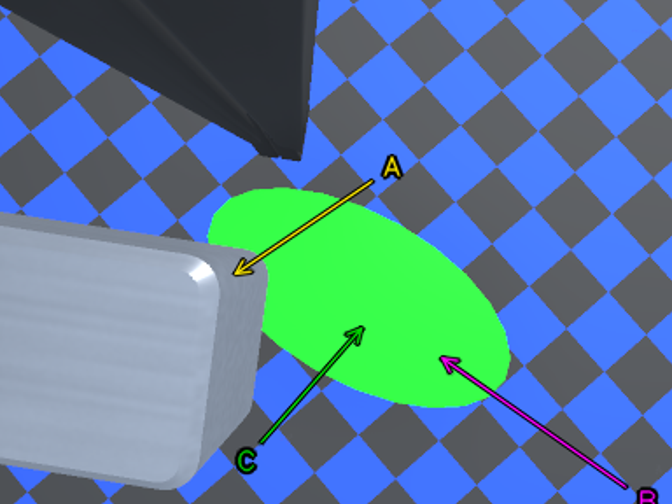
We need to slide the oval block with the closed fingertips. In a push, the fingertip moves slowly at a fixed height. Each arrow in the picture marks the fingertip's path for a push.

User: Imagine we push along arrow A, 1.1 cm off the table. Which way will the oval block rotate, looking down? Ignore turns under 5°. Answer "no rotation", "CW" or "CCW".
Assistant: CCW
